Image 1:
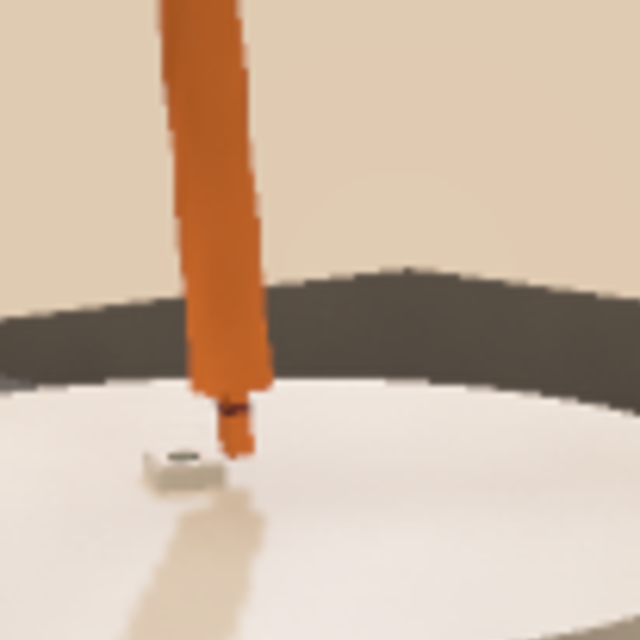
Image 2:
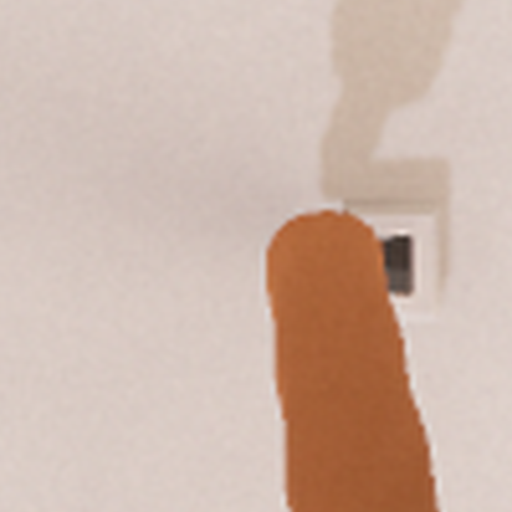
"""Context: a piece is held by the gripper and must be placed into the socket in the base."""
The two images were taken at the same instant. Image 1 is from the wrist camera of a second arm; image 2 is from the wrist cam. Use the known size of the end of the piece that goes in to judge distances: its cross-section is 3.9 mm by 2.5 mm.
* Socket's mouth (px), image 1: (183, 456)
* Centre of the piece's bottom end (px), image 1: (237, 453)
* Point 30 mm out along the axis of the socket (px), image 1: (179, 123)
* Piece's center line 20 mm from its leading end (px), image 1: (218, 232)
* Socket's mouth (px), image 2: (391, 265)
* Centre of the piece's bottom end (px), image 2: (319, 239)
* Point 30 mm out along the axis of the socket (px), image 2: (404, 431)
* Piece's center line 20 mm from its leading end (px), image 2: (339, 360)
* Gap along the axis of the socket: 0.3 mm
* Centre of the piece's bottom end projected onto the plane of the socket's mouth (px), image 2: (319, 238)
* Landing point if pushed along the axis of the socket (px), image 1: (237, 457)

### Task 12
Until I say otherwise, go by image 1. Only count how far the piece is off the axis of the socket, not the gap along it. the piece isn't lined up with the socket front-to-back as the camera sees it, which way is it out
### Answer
forward, toward the camera

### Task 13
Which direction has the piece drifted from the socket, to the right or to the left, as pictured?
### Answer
It has drifted to the right.

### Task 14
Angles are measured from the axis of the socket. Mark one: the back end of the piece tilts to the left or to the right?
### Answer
left

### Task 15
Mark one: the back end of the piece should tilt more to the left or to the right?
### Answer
right

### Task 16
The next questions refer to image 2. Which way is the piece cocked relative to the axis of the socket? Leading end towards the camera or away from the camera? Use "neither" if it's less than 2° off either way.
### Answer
Towards

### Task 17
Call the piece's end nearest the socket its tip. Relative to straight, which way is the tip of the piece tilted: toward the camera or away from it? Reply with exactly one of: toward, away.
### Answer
toward
